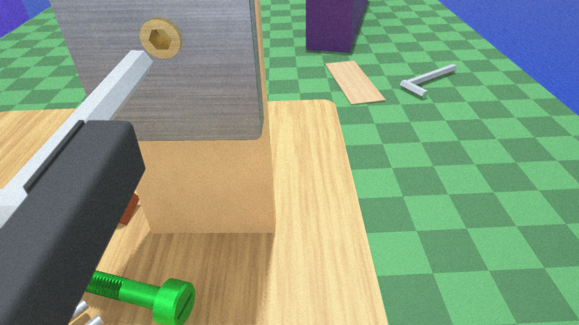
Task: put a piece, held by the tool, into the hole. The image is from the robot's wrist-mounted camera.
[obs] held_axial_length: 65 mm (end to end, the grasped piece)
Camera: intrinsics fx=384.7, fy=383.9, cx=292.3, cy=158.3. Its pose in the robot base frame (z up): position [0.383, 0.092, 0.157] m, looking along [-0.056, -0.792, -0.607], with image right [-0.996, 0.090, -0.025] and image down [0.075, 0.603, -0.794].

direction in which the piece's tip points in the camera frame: [0.02, -0.61, 0.79]
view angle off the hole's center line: 28°
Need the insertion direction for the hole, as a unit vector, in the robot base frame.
[-0.11, -0.99, 0.00]
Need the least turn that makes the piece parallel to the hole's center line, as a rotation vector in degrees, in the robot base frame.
[0, 0, 0]
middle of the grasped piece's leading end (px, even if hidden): [140, 60]
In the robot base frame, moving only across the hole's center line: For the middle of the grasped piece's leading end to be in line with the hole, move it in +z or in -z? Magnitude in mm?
-z, 1.4 mm
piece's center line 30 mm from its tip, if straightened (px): [97, 113]
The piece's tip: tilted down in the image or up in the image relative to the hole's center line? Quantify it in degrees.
0°
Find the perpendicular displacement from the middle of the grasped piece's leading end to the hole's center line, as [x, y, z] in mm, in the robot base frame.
[0.7, -0.1, -1.4]
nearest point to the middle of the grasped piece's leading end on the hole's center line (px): [139, 65]
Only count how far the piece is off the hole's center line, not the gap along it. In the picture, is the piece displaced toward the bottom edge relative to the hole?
No
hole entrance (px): [160, 39]
